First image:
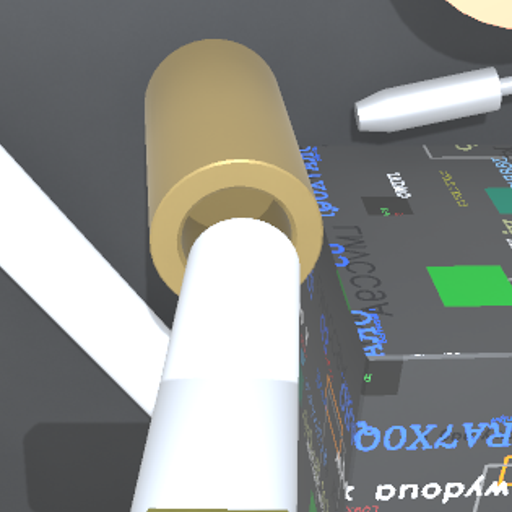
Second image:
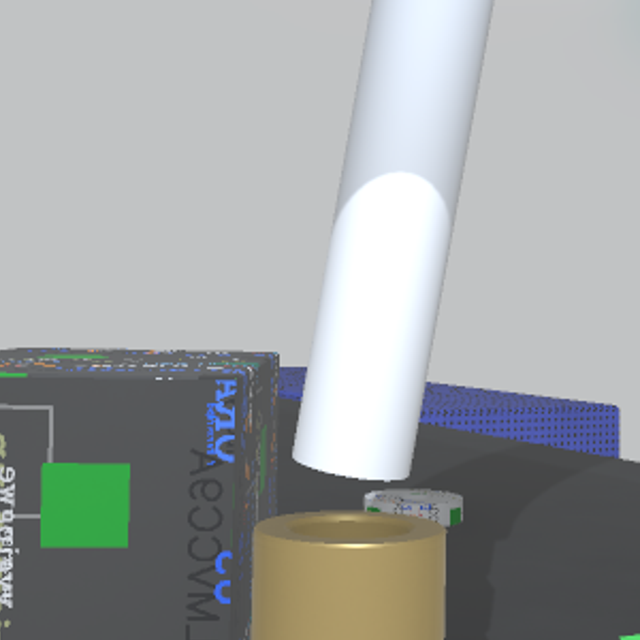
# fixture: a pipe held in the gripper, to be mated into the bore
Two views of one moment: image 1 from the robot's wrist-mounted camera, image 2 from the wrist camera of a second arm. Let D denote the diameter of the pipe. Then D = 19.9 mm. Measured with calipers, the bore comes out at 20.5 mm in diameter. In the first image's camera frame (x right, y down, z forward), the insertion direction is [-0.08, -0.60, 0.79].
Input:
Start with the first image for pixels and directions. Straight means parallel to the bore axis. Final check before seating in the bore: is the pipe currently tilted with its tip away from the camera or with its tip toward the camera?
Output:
It is tilted with its tip 6° away from the camera.

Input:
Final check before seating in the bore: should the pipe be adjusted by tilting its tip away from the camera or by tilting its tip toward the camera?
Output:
It should be adjusted by tilting its tip 6° toward the camera.

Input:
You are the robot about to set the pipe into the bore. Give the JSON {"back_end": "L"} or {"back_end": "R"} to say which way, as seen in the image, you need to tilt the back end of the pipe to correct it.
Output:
{"back_end": "R"}

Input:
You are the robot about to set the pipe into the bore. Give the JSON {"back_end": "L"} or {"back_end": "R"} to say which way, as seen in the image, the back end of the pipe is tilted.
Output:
{"back_end": "L"}
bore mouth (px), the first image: [237, 241]
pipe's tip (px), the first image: [243, 270]
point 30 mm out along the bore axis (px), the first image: [254, 334]
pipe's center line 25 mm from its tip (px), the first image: [234, 344]
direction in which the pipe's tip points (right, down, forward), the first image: [0.07, -0.54, 0.84]
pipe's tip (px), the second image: [350, 464]
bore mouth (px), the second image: [350, 526]
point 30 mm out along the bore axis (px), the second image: [354, 347]
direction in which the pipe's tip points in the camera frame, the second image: [-0.18, 0.98, 0.04]
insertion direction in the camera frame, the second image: [-0.02, 1.00, -0.02]
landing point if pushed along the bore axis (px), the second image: [349, 526]
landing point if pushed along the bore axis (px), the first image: [238, 241]
